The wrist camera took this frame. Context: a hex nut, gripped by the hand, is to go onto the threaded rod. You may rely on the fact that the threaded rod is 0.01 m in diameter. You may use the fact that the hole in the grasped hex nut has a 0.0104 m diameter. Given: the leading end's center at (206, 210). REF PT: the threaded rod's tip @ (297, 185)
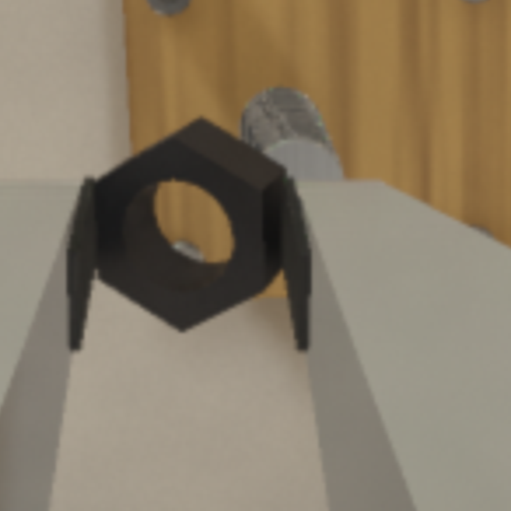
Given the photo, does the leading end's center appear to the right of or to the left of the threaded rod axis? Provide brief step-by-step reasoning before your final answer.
Leading end at (206, 210), threaded rod at (297, 185)
Gap along the axis ≈ 7.7 mm
Pushed straight on, it lands at (205, 188)
Its miss has a component of 90.9 px to the left
Scale that way ≈ 9.97 px/mm
Offset = 90.9 / 9.97 = 9.1 mm
=> Left

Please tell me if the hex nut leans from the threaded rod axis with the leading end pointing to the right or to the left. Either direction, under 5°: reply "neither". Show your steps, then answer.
Leading end at (206, 210)
10 mm back along its center line: (171, 242)
If it were straight, that would be at (208, 243)
The difference has a component of 36.6 px to the left
At about 11.37 px/mm, that's 36.6 / 11.37 = 3.2 mm
Its rear end leans asin(3.2 / 10) = 19° that way, so its leading end points to the right
=> Right

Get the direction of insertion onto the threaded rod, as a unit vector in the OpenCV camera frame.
[0.00, -0.18, 0.98]

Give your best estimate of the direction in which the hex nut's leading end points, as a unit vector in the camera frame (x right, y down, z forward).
[0.32, -0.18, 0.93]
